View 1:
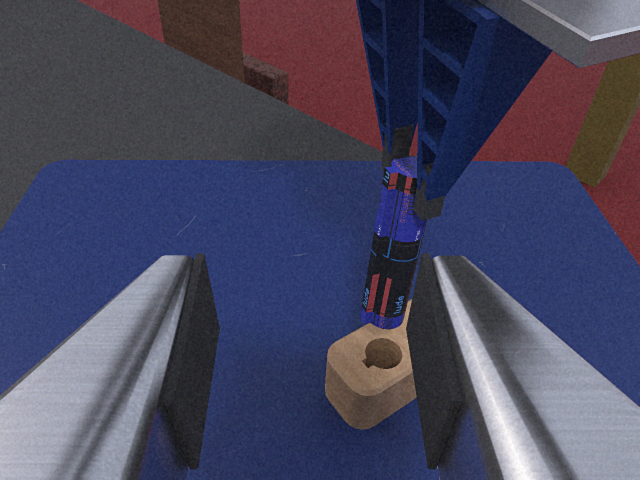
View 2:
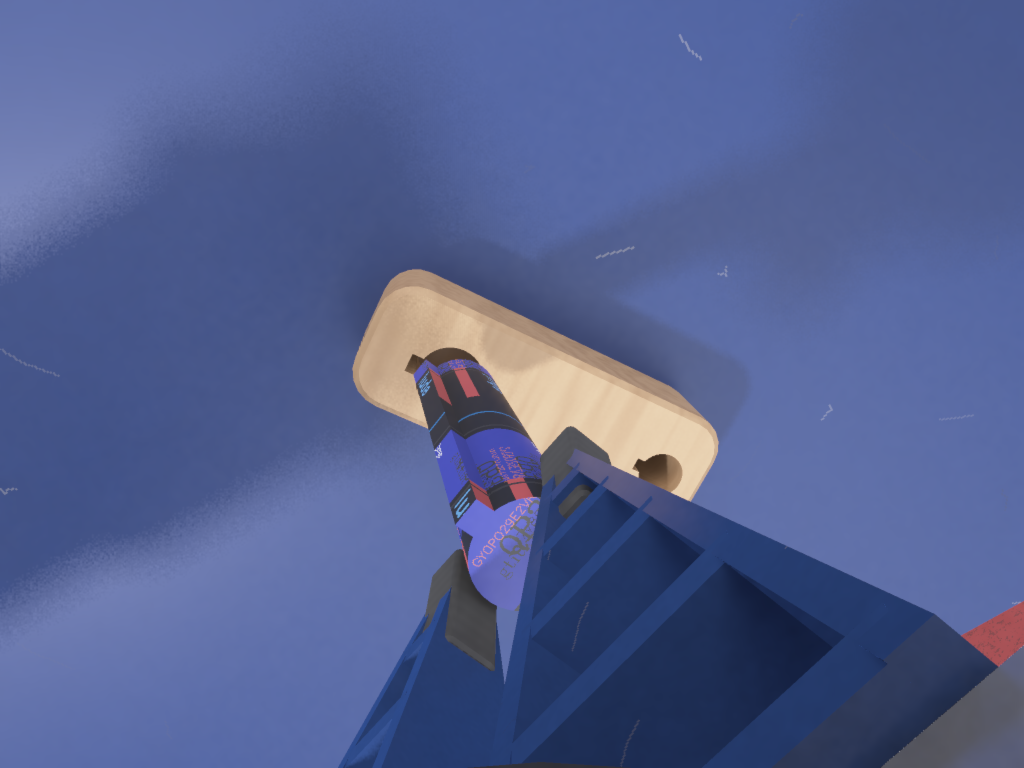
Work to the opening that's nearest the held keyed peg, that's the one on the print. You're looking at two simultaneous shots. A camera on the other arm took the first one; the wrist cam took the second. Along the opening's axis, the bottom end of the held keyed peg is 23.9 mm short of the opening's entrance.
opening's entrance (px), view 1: (383, 353)
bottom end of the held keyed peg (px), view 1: (384, 315)
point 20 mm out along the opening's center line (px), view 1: (388, 326)
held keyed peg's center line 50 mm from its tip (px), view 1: (403, 224)
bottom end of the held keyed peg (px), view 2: (459, 396)
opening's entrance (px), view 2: (449, 380)
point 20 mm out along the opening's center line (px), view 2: (451, 404)
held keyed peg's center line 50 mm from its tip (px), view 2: (497, 481)
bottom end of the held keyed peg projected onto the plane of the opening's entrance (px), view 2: (456, 368)
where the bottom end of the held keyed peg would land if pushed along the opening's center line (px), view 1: (378, 347)
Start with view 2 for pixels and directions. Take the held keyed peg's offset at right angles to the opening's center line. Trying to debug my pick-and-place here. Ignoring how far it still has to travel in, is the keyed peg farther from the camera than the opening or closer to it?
Closer
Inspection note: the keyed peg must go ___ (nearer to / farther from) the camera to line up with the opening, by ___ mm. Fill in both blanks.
Farther from, 3 mm
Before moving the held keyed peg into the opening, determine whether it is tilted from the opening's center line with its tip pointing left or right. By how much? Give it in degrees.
left, 6°
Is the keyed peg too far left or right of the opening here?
right
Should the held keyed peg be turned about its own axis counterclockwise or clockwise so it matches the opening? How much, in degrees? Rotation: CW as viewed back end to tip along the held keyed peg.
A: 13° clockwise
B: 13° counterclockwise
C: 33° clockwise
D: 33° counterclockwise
B
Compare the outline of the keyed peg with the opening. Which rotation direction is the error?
Clockwise
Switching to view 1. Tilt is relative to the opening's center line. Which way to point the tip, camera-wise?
Away from the camera.
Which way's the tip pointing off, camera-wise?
Toward the camera.
